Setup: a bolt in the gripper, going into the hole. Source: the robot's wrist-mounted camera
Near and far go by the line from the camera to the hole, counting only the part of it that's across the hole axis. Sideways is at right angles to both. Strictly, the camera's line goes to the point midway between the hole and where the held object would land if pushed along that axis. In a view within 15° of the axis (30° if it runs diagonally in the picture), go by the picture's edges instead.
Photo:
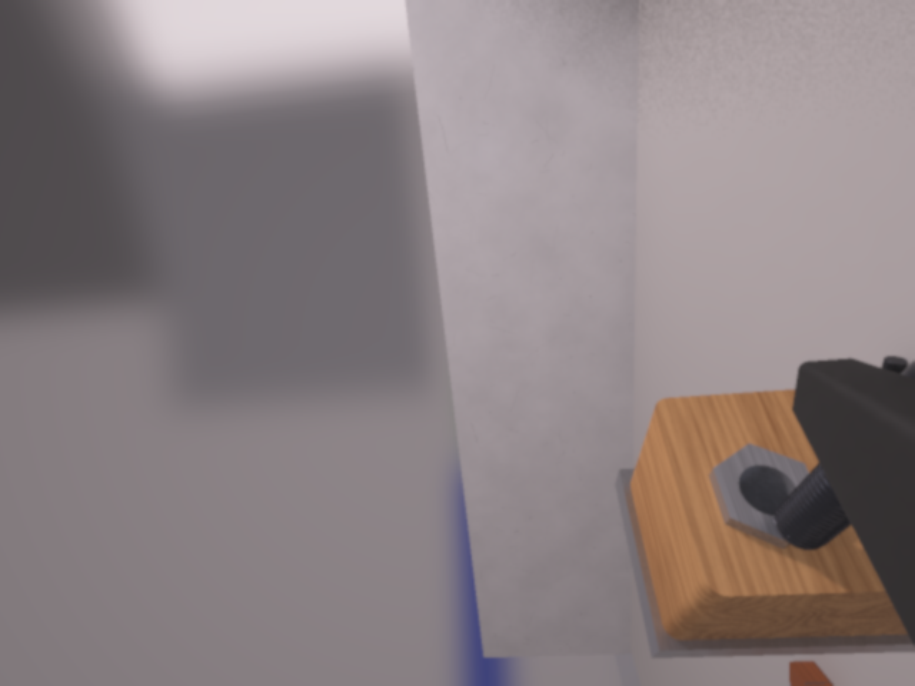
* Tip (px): [799, 526]
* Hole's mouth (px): [768, 489]
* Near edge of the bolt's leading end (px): [785, 541]
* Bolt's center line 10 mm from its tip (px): [826, 502]
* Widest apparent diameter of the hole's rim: 64 px
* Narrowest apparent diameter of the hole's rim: 45 px
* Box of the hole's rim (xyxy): [738, 465, 798, 516]
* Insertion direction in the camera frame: [0.12, 0.63, 0.76]
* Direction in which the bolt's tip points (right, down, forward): [0.12, 0.63, 0.76]
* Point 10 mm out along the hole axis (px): [790, 463]
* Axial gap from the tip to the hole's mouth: 0.2 mm
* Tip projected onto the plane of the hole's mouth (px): [799, 527]

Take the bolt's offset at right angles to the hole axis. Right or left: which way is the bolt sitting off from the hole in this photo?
right

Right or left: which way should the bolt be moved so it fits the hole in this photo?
left

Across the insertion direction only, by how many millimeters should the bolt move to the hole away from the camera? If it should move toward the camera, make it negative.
+2.0 mm

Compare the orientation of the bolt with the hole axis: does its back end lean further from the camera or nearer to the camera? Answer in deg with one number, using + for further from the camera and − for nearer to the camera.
0
